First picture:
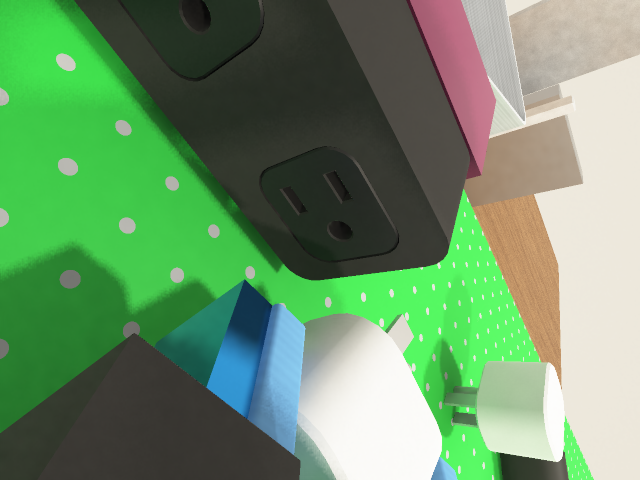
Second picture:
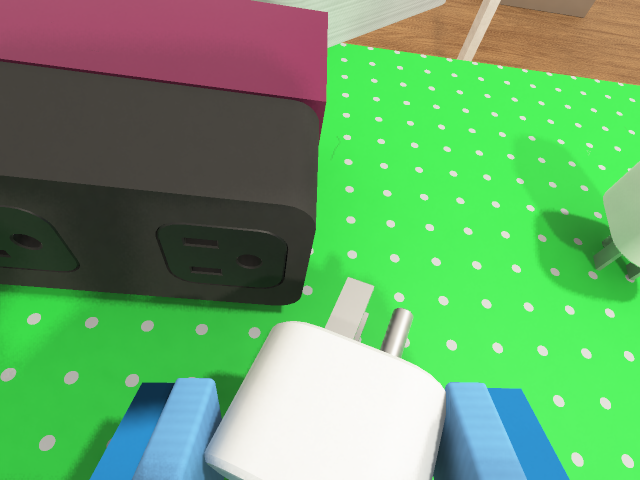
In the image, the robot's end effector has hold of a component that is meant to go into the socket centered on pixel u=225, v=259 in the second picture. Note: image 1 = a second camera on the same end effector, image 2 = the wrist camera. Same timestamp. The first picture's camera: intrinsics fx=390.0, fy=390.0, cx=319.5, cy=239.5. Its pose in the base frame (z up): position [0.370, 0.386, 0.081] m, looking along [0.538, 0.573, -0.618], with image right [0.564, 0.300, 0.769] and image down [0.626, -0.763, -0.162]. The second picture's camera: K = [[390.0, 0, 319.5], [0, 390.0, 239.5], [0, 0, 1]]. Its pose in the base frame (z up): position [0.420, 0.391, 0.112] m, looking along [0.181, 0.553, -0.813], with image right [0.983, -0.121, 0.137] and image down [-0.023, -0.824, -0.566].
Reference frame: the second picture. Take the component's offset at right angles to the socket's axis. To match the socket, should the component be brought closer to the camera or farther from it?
Closer
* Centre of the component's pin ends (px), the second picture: [379, 303]
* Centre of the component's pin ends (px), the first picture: [393, 347]
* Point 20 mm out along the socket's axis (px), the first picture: [289, 276]
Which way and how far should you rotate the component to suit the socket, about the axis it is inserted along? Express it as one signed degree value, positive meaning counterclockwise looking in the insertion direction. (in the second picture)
-9°
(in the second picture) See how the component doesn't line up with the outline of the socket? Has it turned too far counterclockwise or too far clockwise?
counterclockwise
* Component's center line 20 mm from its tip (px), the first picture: [357, 398]
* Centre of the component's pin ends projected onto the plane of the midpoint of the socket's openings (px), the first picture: [402, 318]
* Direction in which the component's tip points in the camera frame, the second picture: [0.39, -0.72, 0.58]
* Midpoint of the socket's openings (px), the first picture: [327, 212]
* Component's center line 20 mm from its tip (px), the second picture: [350, 382]
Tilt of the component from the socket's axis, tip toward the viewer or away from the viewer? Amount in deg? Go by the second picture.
2° away
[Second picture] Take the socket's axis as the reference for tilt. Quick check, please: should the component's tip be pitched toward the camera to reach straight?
Yes
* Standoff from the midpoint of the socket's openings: 9.2 mm
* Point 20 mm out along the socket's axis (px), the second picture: [210, 339]
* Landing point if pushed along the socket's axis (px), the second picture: [377, 270]
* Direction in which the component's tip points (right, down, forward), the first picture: [0.54, -0.34, 0.77]
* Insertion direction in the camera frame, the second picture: [0.02, -0.82, 0.57]
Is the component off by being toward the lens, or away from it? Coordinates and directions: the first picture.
Away from the lens, 26.4 mm.
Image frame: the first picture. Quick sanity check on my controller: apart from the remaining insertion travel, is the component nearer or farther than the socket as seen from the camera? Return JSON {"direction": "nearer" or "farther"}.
{"direction": "farther"}
